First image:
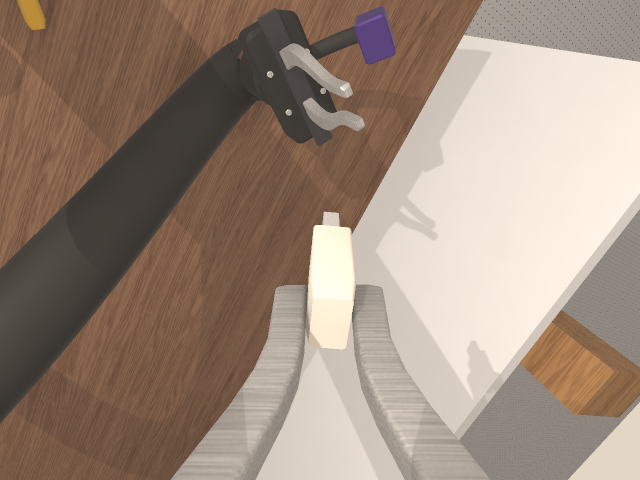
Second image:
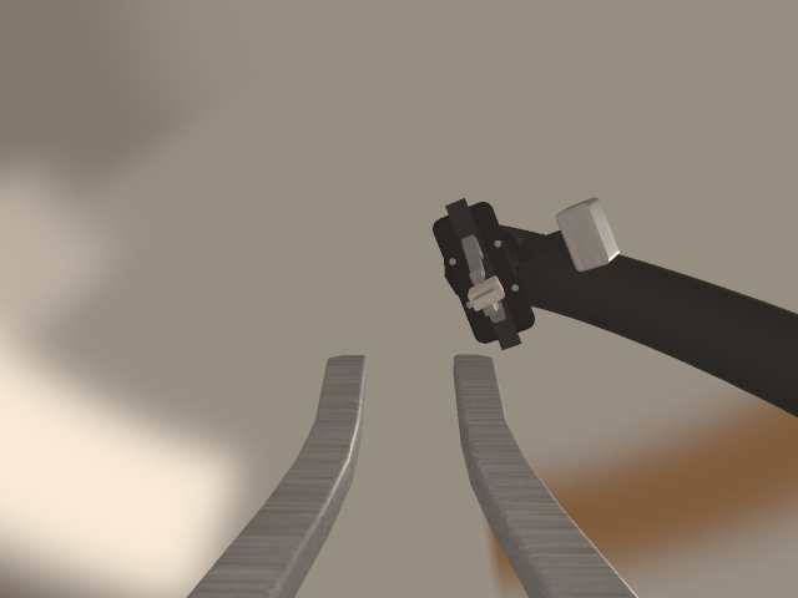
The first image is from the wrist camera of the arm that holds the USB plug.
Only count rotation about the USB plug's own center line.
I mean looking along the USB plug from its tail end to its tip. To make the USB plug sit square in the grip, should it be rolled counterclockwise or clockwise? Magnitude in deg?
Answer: Counterclockwise, 6°
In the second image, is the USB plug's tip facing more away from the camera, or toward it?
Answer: Toward
